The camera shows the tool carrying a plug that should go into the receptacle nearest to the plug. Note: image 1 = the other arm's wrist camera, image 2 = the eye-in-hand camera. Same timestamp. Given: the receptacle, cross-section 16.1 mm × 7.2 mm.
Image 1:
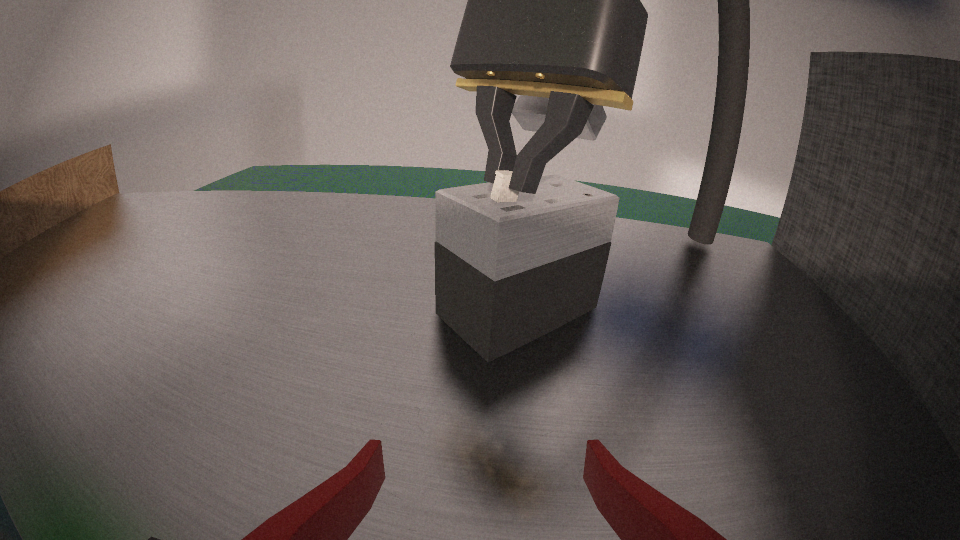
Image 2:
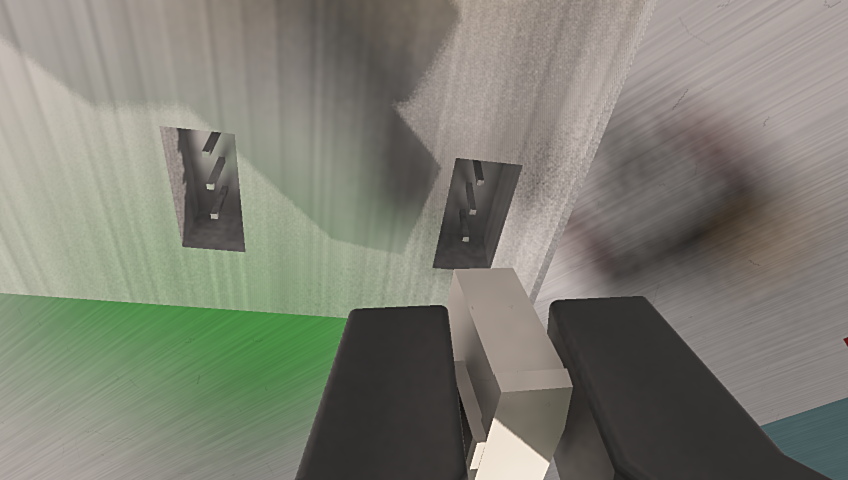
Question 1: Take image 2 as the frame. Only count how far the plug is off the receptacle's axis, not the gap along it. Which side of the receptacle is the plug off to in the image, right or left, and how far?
Left, 1.9 mm
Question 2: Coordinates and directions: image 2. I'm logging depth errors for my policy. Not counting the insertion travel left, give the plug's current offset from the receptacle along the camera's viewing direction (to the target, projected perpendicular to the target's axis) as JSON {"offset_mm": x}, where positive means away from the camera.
{"offset_mm": 9.1}
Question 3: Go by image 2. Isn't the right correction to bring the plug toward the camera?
Yes
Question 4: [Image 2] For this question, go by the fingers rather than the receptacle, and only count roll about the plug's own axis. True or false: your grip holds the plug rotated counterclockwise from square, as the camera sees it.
False
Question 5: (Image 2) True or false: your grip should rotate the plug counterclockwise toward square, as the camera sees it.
True
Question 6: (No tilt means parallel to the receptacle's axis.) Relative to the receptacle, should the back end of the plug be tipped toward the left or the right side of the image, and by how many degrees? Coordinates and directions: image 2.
Toward the left side, 10 degrees
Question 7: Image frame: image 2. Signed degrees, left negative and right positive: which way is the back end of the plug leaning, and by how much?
+10°
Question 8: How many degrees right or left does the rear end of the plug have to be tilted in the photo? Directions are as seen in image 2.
10° left.
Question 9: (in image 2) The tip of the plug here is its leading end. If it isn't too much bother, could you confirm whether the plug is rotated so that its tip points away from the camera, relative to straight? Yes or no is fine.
Yes
